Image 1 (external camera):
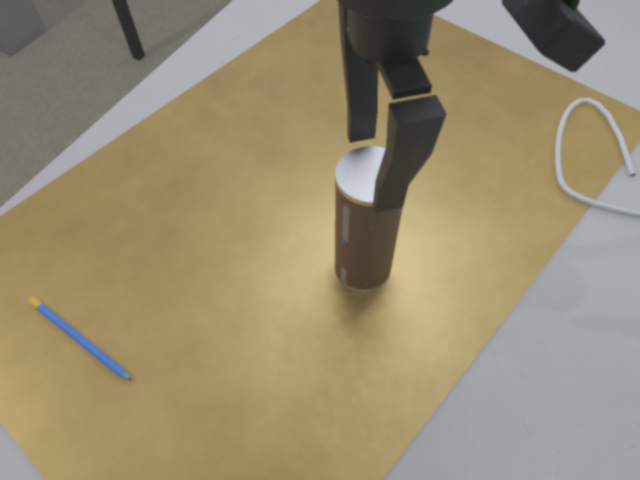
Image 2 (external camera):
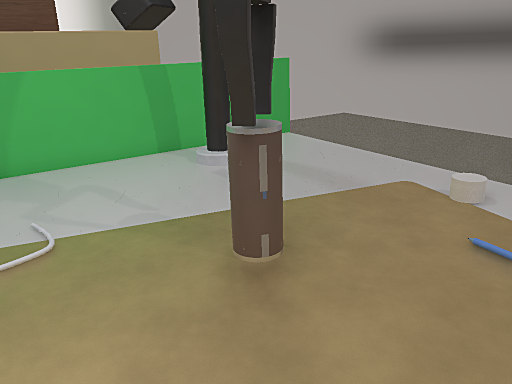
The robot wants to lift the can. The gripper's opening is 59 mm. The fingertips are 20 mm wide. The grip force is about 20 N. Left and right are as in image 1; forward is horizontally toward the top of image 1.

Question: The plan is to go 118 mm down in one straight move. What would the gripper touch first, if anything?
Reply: The can
